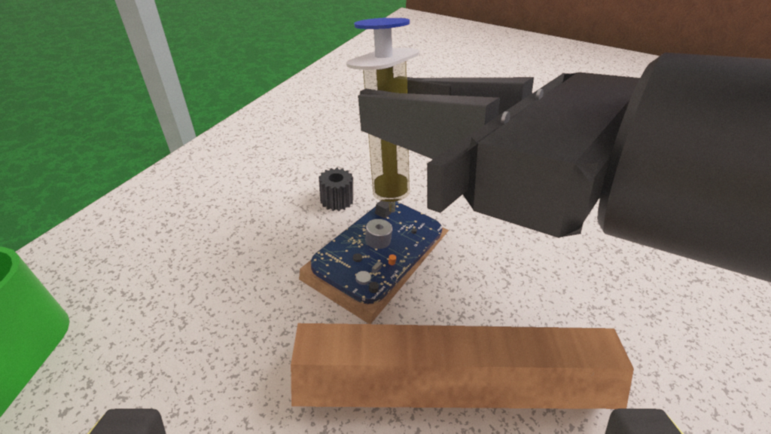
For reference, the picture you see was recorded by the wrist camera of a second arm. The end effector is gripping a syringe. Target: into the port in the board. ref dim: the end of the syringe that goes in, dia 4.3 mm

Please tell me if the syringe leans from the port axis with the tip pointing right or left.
right
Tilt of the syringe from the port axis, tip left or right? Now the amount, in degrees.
9° right
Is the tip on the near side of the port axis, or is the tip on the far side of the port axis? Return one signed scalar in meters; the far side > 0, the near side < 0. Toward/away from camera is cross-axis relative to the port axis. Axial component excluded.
+0.0088
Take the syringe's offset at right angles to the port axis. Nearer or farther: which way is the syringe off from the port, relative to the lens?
Farther
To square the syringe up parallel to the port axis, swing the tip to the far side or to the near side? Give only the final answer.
far side
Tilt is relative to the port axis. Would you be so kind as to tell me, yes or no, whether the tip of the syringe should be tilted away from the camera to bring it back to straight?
Yes
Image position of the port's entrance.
(379, 226)
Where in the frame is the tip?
(392, 210)
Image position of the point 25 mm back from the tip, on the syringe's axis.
(390, 172)
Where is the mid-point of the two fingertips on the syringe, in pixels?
(381, 103)
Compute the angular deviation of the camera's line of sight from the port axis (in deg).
50
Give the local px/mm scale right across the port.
1.7
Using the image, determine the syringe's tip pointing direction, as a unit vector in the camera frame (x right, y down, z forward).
[0.06, 0.84, 0.53]
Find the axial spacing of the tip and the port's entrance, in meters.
0.0060
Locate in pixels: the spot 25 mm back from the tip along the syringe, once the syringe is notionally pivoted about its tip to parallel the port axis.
(397, 174)
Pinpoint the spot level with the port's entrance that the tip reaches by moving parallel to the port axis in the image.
(391, 218)
